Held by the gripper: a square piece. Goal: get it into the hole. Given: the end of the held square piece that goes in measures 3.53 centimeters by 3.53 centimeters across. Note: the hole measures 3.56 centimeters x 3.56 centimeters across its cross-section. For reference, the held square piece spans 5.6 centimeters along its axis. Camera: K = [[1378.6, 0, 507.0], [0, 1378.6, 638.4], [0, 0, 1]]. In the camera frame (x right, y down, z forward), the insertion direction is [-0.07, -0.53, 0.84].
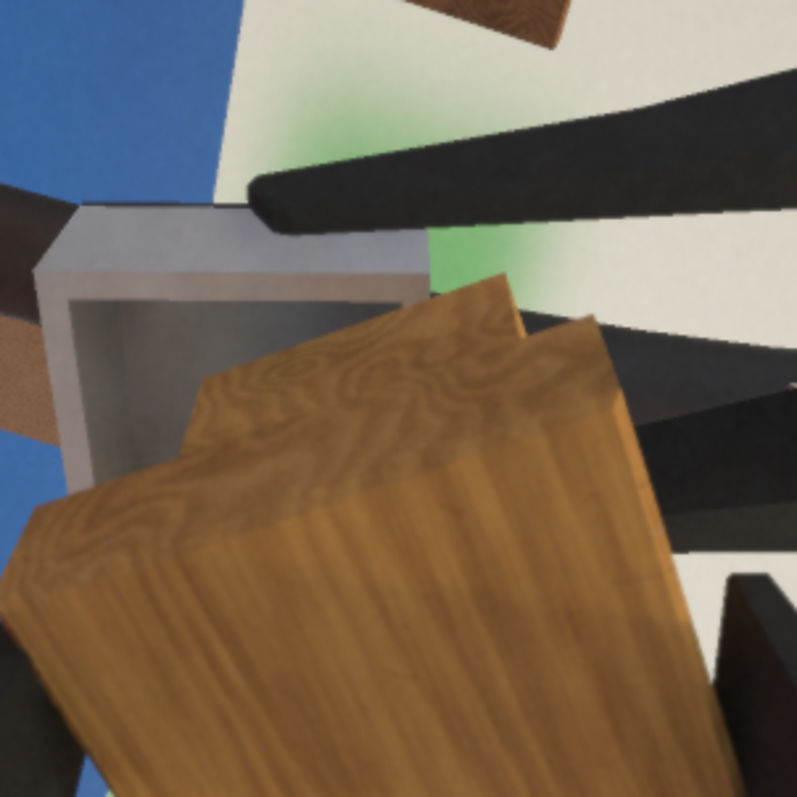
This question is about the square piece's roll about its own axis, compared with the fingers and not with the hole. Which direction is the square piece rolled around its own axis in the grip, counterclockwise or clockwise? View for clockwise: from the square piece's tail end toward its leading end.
Counterclockwise
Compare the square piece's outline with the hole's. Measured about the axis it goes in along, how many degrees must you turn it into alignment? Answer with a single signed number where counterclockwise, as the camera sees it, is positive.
-20 degrees
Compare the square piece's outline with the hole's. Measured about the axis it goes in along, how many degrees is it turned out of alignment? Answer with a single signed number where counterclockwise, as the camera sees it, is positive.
+20 degrees
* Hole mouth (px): [247, 452]
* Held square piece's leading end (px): [409, 464]
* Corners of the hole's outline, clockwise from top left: [67, 299], [401, 301], [405, 585], [109, 588]
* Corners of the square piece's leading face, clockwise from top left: [203, 378], [505, 271], [597, 542], [326, 631]
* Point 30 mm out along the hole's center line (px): [218, 583]
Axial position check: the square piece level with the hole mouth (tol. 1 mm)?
Yes
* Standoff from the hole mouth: 0.2 mm
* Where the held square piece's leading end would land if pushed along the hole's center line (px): [409, 463]
